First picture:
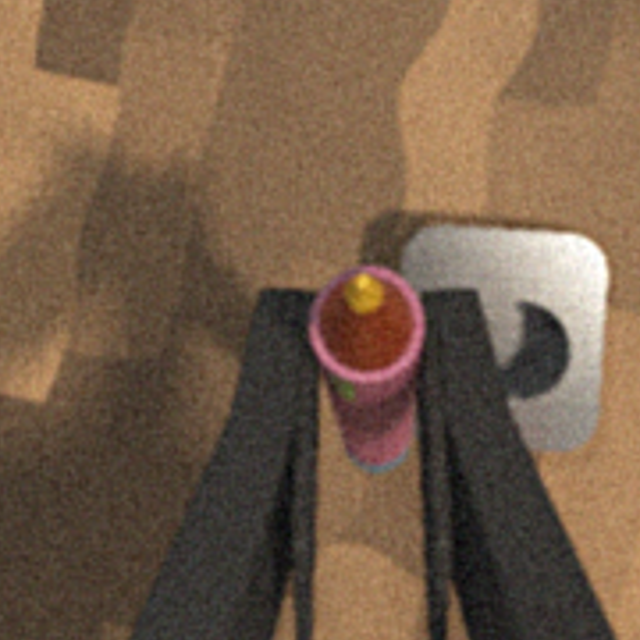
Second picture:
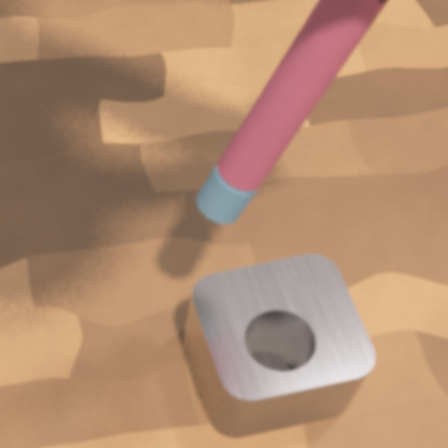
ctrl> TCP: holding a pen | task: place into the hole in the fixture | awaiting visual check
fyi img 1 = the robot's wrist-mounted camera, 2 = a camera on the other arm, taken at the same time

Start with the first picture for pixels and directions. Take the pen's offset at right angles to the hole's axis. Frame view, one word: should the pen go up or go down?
up
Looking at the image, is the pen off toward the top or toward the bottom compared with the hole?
It's off toward the bottom of the image.
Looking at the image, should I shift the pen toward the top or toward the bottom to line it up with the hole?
Shift it toward the top of the image.
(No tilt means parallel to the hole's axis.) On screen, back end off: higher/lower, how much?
Higher, 20.2°
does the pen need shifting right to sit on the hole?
yes
